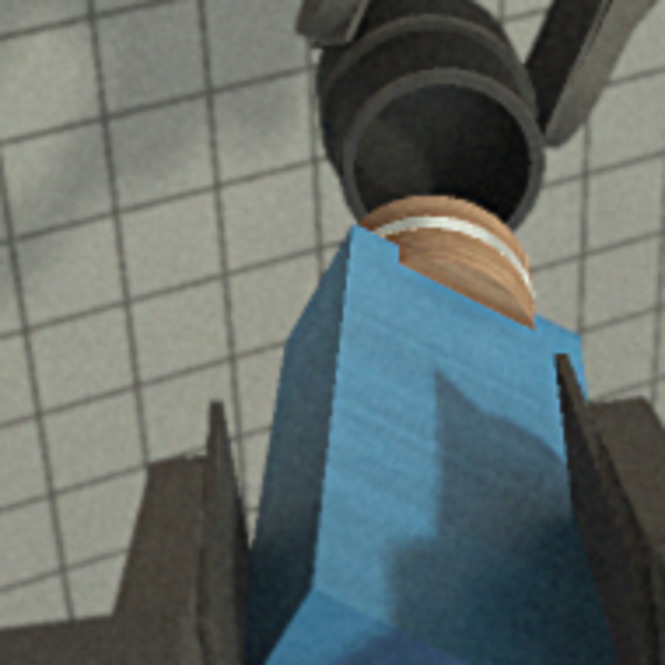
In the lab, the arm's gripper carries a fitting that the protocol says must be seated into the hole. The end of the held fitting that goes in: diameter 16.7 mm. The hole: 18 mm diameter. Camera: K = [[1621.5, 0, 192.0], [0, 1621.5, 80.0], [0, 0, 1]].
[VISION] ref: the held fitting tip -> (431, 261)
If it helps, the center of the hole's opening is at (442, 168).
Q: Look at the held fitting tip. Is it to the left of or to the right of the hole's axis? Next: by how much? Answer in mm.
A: Left, 3.2 mm
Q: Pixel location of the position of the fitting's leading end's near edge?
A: (414, 200)
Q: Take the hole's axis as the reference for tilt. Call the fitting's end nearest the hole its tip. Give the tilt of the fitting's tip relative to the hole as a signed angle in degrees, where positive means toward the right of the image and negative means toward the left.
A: +6.5°
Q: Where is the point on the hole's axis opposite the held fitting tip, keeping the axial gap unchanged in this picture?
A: (474, 274)
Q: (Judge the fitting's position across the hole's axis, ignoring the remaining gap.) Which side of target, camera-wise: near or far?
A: Near.
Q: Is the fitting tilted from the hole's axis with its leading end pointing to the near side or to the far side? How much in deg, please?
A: Near side, 0.3°
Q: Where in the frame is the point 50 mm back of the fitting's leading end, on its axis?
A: (423, 639)
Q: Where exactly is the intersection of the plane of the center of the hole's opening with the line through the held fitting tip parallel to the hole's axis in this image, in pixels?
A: (406, 156)
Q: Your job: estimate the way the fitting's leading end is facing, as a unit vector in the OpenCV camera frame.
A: [0.15, -0.33, 0.93]
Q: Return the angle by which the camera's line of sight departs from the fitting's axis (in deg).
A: 25.8°
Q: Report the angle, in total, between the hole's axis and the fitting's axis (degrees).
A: 6.5°
